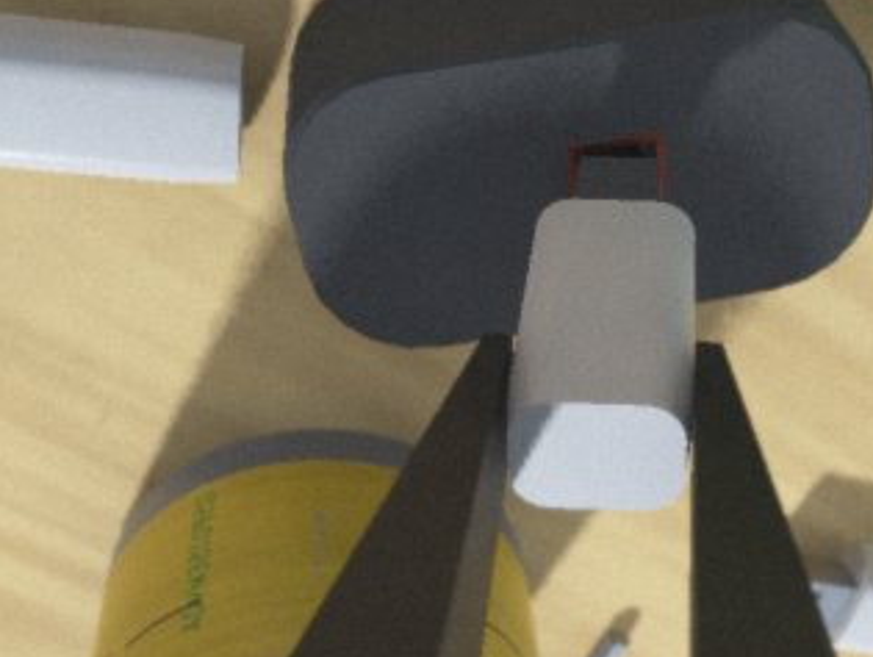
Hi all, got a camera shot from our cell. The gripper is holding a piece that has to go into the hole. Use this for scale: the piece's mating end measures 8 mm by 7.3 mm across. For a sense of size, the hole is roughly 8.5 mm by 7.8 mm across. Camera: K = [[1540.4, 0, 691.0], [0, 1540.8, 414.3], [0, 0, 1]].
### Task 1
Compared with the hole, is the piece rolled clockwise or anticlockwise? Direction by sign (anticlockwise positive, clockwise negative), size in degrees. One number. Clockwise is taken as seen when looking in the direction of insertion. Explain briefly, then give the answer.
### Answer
Across its tip, its midline runs from (581, 187) to (660, 190)
Matched to the hole, that would run from (581, 192) to (660, 186)
So it's rolled about 7° clockwise
=> -7
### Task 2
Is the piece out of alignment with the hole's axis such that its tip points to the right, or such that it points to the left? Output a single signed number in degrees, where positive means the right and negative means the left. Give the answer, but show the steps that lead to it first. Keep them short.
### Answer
Tip at (620, 189)
30 mm back along its center line: (606, 355)
If it were straight, that would be at (672, 346)
The difference has a component of 65.7 px to the left
At about 11.73 px/mm, that's 65.7 / 11.73 = 5.6 mm
Its back end leans asin(5.6 / 30) = 11° that way, so its tip points to the right
=> +11
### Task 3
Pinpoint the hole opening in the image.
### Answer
(618, 181)
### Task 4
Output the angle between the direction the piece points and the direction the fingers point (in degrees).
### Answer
0°
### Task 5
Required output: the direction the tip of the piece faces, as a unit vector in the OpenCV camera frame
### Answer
[0.01, -0.59, 0.81]
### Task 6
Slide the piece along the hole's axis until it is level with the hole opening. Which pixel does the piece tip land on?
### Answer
(618, 180)
